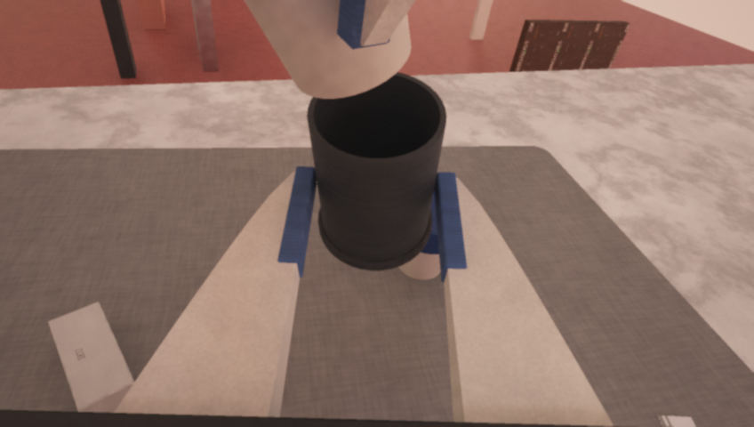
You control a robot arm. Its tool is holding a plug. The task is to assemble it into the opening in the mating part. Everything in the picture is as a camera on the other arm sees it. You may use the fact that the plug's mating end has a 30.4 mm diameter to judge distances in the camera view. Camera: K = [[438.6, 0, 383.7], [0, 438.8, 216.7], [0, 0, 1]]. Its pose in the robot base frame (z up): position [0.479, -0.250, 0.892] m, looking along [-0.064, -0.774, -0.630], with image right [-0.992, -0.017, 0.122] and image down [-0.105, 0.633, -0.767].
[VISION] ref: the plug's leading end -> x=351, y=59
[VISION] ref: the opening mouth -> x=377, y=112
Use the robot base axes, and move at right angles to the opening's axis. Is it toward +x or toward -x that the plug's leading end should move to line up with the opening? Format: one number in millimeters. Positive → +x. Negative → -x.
-6
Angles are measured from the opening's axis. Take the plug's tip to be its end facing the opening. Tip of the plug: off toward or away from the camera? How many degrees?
Toward, 3.1°
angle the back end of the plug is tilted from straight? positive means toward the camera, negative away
-3.1°
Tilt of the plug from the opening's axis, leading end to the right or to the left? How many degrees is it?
Right, 15.7°
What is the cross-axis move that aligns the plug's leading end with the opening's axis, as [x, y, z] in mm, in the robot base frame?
[-5.8, 0.7, 0.4]
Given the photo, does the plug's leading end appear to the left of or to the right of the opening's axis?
Left
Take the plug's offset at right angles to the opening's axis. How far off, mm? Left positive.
6 mm
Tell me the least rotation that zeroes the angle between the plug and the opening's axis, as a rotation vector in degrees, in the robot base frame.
[-2, -15, 4]
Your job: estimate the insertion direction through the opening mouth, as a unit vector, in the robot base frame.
[-0.09, -0.25, -0.96]
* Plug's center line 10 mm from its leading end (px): x=336, y=15
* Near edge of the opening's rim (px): x=378, y=158
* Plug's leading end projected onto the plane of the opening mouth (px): x=353, y=109
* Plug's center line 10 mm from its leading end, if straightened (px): x=349, y=15
